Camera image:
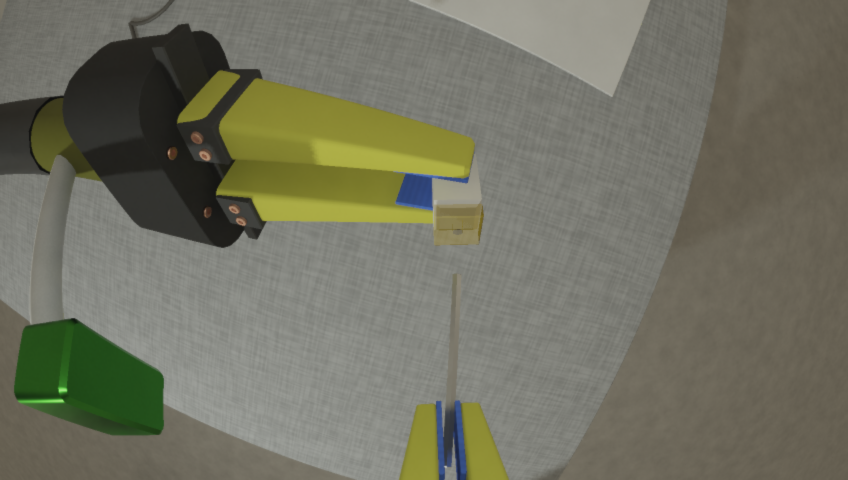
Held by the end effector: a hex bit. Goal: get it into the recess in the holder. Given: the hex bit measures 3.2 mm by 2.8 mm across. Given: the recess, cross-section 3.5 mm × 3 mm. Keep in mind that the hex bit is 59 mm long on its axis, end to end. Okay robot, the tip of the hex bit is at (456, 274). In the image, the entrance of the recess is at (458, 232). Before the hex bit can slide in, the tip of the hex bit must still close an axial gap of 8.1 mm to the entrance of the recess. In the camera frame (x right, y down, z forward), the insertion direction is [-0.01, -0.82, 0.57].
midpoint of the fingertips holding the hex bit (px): (447, 416)
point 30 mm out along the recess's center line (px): (464, 323)
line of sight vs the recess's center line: 54.7°
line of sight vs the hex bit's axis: 67.2°
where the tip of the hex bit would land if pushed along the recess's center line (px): (455, 253)

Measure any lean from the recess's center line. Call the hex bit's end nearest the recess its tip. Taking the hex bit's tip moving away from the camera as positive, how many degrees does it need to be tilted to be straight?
6.5°

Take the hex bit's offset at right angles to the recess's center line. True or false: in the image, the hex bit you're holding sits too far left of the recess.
True

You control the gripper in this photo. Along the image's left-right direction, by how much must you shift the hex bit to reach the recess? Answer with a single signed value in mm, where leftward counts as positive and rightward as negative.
-1.2 mm

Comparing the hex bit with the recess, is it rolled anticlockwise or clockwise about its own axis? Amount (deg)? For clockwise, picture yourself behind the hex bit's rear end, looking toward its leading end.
Hard to tell from this view: somewhere between 10.0° clockwise and 28.0° anticlockwise. A closer look or another angle would help.

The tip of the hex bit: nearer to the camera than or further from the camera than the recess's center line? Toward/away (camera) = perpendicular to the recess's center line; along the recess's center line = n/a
further

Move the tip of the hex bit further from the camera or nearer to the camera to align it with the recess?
nearer

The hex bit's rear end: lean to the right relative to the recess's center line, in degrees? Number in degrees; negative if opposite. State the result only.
-5.6

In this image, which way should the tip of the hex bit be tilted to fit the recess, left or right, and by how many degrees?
Left, 5.6 degrees
